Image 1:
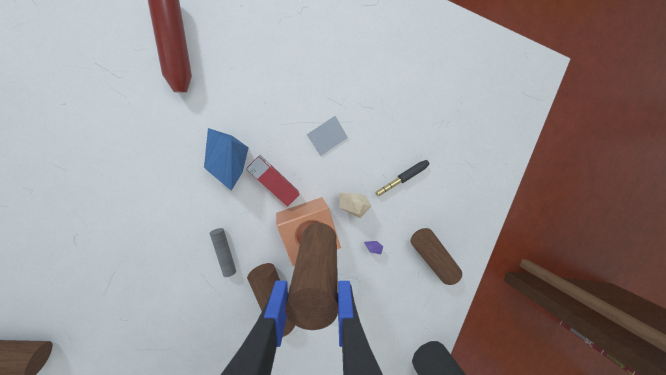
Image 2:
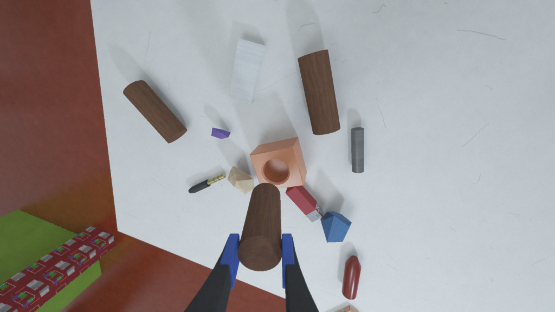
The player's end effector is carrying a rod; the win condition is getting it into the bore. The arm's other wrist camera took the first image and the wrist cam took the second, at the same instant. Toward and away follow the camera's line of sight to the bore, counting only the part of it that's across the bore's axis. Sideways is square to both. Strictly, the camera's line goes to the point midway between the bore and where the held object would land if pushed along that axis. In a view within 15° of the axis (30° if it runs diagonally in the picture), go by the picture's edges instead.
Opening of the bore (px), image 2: x=275, y=171
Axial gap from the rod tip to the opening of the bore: 29 mm

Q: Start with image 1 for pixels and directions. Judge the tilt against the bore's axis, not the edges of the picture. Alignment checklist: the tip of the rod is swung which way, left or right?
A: right

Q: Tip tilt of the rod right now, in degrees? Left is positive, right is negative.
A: -13.4°
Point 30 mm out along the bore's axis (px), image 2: x=267, y=186
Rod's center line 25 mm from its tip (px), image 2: x=264, y=211

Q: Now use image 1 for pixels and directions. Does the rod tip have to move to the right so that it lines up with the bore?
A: No

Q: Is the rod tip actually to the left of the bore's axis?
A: No
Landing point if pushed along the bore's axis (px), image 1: x=313, y=223
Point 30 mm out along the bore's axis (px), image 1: x=317, y=252
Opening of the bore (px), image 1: x=311, y=235
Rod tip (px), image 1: x=319, y=238
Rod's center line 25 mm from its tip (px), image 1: x=317, y=257
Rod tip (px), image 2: x=265, y=195

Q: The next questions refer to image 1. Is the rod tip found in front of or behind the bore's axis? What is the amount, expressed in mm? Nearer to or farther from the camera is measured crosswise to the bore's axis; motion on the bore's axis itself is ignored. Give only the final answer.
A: 10 mm in front
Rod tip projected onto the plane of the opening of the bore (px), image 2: x=273, y=180
